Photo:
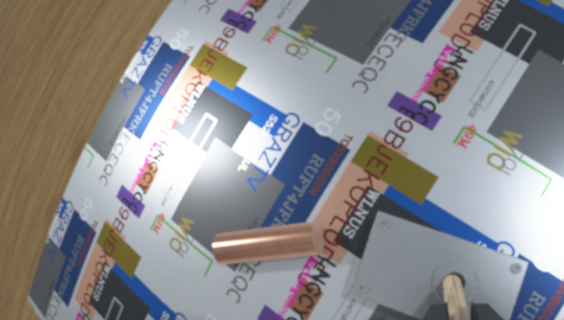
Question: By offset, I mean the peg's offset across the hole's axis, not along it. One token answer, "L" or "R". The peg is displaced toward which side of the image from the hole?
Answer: L

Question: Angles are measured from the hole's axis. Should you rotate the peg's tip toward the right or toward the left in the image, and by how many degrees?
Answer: Toward the right, 6°

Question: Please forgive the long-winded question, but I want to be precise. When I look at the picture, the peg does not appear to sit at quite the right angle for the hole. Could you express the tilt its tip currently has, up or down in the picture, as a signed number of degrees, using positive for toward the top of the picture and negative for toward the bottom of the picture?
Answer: +18°

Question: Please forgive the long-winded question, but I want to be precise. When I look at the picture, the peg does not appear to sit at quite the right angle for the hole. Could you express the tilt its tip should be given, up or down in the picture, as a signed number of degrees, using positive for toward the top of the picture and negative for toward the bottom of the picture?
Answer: -18°
